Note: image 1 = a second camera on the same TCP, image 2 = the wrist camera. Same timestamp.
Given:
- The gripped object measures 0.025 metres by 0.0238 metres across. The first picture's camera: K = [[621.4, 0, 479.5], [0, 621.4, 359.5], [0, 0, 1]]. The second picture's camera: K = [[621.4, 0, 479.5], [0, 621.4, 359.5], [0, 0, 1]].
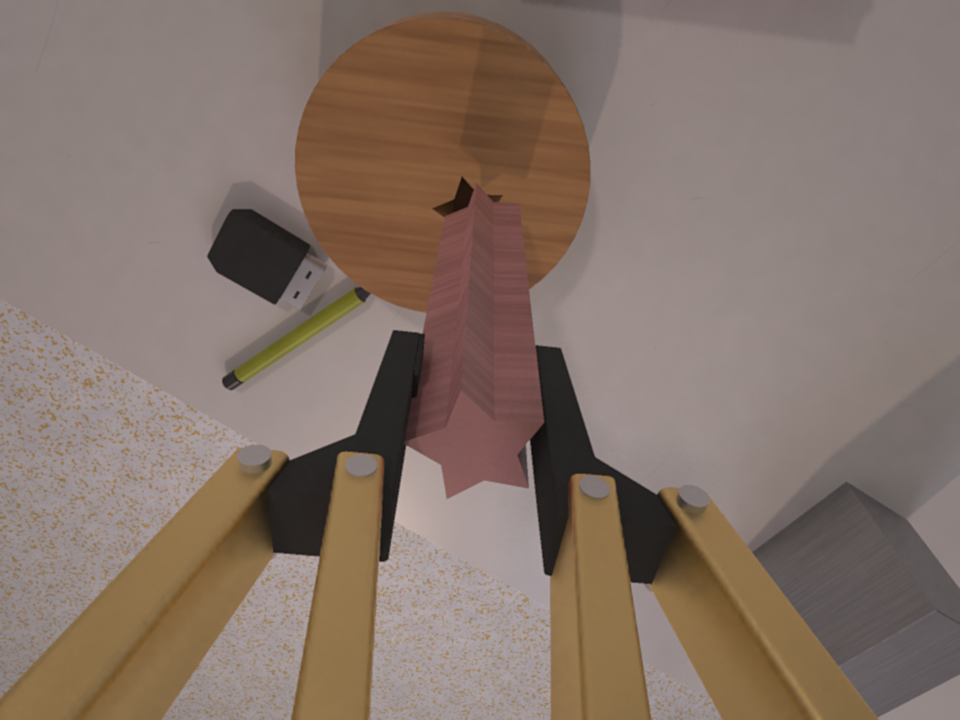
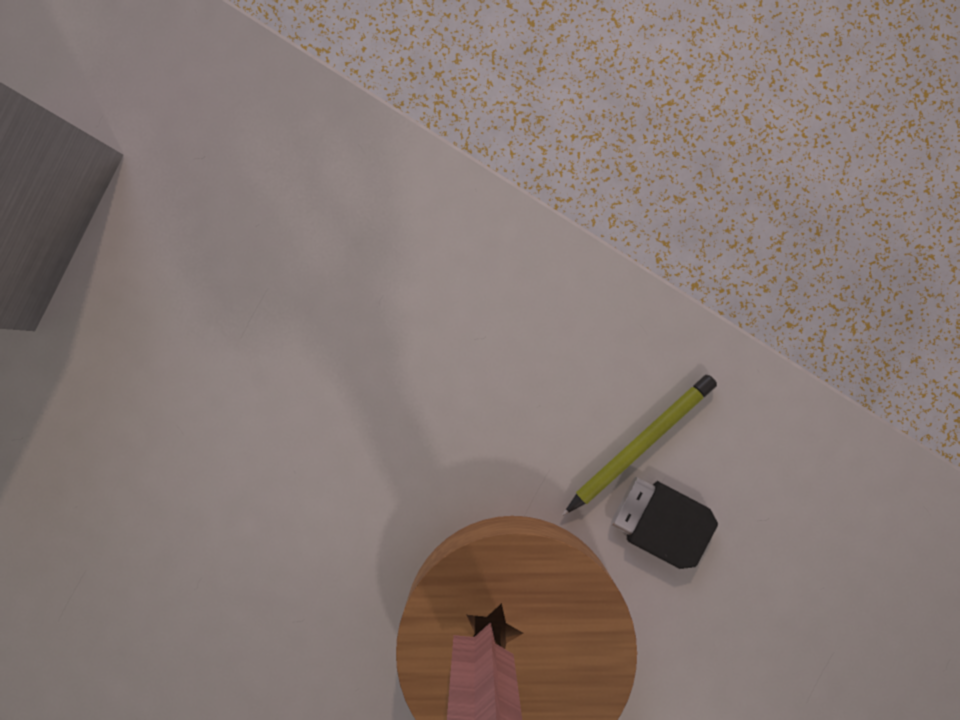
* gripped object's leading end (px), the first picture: [484, 221]
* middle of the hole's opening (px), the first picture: [469, 213]
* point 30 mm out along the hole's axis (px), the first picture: [467, 245]
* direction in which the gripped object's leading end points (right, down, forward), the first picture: [0.02, -0.53, 0.84]
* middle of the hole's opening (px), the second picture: [492, 633]
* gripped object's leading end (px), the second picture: [480, 654]
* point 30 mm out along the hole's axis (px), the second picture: [493, 668]
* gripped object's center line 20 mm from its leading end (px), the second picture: [480, 679]
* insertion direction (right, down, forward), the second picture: [0.00, 0.01, 1.00]
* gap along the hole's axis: 13.7 mm
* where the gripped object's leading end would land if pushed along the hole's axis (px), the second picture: [480, 639]
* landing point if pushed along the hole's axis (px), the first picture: [484, 207]
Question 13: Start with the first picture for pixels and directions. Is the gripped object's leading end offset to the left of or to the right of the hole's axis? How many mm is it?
5.1 mm right
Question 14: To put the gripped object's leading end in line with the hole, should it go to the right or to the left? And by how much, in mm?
5.1 mm left
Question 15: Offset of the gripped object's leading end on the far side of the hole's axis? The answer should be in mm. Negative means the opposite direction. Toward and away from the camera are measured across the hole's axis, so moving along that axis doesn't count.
-2.1
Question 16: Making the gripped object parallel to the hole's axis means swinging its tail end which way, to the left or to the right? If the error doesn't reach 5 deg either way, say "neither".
neither
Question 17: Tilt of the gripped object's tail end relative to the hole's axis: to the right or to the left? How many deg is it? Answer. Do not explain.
1 deg left
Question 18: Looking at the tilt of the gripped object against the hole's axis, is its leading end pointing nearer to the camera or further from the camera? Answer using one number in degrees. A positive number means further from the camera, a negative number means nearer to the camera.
0
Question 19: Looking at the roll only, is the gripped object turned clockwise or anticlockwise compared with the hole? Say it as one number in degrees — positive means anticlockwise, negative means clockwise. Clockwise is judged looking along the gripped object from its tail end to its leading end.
0
